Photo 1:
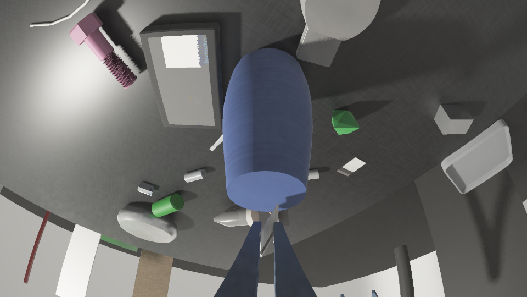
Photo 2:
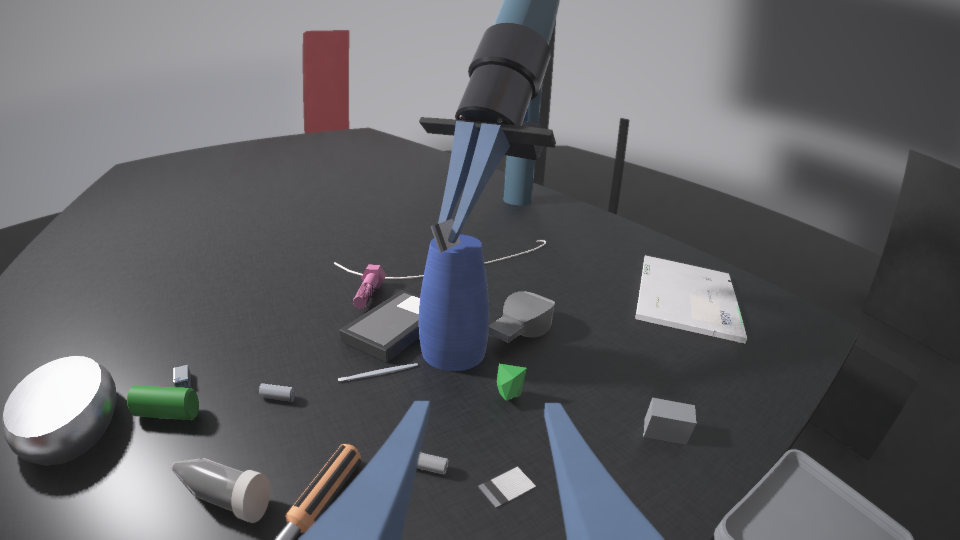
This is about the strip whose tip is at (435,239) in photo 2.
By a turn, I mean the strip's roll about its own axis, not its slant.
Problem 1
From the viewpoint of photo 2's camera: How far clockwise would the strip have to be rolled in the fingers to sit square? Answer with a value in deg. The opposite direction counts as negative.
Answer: 26
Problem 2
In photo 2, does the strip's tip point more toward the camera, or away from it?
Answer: Toward
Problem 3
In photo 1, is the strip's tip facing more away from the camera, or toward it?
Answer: Away
